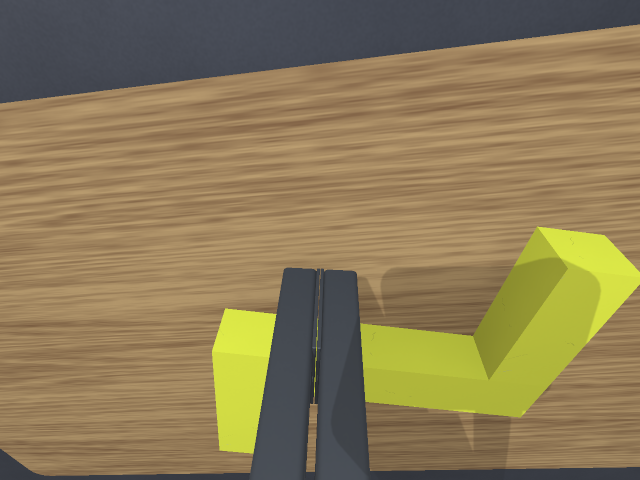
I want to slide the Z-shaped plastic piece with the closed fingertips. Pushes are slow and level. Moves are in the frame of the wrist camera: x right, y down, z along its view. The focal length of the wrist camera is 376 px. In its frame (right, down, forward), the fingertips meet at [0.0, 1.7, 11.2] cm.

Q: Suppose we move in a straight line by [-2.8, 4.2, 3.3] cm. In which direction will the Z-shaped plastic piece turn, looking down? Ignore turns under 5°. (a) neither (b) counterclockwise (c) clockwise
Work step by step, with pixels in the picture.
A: The push goes from [318, 297] to [247, 394].
In the picture, it goes mostly down.
The center of mass is at [374, 363].
The push's line passes left of the center of mass.
Pushing down, left of the center of mass, turns it counterclockwise.
Answer: b
